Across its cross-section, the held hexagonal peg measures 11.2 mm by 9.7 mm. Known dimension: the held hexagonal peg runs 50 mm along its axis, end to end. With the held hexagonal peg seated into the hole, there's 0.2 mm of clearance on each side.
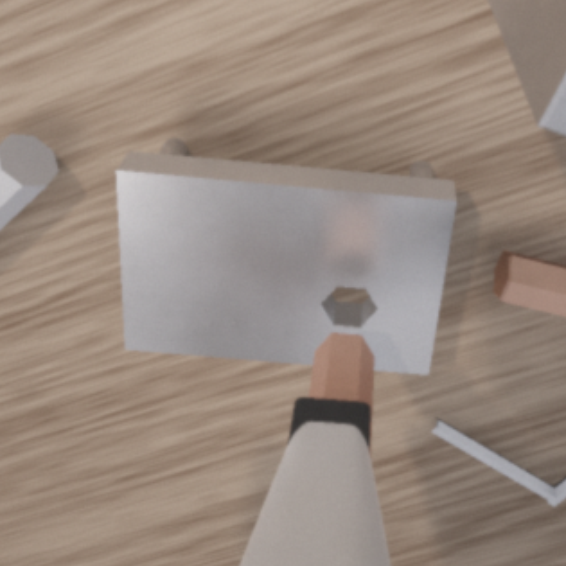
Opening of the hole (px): x=349, y=307
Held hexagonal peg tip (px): x=345, y=351
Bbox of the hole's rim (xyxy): [322, 287, 376, 327]
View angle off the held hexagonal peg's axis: 48°
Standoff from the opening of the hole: 10.5 mm
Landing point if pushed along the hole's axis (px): x=348, y=307
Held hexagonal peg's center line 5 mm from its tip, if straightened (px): x=343, y=374

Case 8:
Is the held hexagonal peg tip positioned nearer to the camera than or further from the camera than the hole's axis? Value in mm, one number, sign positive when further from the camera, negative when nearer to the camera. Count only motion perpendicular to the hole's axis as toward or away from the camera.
-0.1
